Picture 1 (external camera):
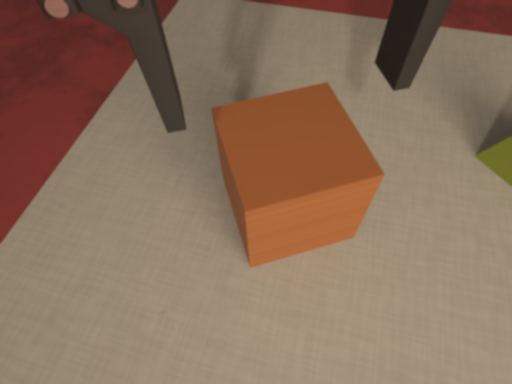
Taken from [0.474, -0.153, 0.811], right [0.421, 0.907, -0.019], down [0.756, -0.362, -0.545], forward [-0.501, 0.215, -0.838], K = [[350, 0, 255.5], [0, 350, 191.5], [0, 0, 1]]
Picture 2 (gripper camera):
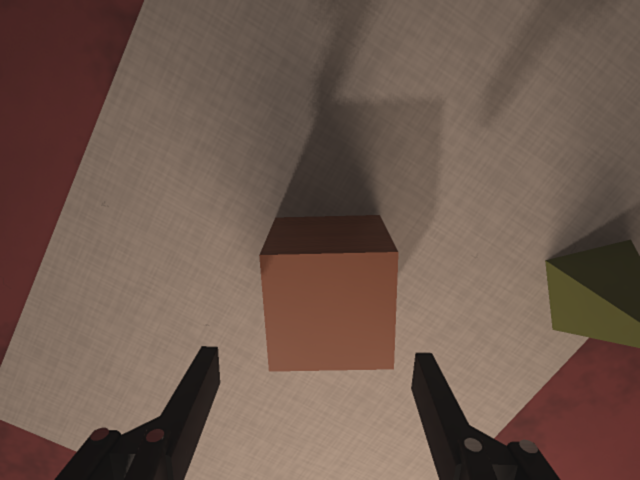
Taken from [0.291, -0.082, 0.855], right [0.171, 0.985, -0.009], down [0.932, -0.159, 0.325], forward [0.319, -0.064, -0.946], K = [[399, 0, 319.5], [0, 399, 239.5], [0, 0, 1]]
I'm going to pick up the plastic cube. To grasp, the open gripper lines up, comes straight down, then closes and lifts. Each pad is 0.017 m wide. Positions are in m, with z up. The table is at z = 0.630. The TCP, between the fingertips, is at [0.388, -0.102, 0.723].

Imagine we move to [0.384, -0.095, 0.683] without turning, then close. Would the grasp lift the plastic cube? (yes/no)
yes

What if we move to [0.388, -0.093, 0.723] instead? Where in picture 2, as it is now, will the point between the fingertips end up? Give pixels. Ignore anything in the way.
[338, 365]

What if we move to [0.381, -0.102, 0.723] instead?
[313, 355]

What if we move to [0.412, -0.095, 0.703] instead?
[341, 382]

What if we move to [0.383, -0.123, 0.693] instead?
[271, 325]
